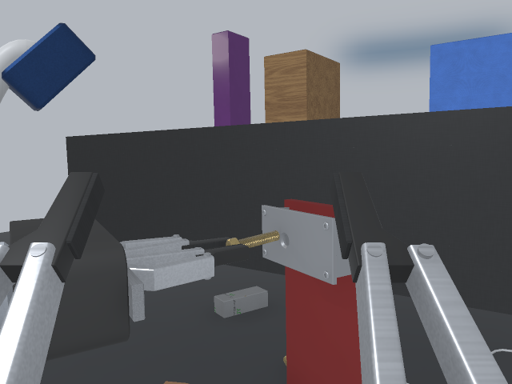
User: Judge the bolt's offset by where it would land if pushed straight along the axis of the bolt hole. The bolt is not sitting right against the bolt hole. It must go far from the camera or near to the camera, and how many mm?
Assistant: Near to the camera, by 4.9 mm.
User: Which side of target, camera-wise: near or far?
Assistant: Far.
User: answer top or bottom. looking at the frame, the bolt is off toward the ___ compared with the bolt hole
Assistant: top
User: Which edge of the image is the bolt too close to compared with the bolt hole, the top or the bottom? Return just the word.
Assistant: top
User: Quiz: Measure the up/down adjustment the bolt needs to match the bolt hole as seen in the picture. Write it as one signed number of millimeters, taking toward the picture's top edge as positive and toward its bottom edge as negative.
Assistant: -4.7 mm
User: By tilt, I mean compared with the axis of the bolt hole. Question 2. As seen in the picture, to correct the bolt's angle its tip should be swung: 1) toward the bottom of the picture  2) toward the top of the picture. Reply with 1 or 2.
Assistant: 1
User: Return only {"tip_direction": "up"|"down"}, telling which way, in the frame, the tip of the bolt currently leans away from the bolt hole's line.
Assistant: {"tip_direction": "up"}
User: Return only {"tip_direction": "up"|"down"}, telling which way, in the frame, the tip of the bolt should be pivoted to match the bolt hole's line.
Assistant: {"tip_direction": "down"}
